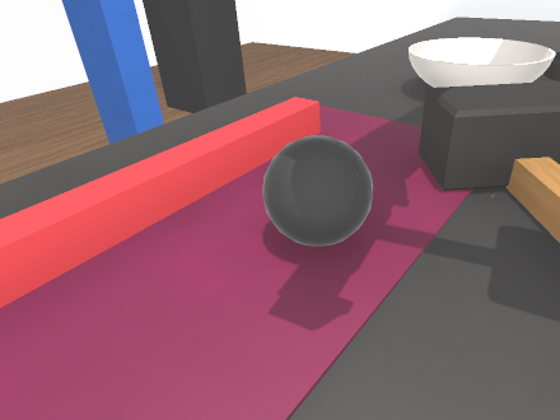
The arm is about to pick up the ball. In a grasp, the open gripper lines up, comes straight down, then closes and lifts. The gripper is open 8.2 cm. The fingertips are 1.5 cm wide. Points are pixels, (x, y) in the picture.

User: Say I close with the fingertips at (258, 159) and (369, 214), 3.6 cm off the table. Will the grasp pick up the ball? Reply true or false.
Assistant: true
